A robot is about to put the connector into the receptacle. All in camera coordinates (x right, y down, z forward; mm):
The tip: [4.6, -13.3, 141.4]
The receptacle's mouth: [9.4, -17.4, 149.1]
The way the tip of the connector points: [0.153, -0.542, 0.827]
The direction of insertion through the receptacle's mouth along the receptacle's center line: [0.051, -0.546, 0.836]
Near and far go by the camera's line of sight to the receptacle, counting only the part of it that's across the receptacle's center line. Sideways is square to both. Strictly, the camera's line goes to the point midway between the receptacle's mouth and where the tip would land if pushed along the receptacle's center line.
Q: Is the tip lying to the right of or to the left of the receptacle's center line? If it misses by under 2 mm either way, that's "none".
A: Left
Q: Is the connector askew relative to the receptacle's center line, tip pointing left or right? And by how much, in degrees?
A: 6° right
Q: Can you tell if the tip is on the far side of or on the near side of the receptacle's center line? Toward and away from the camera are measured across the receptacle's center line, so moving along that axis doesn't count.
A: Near side
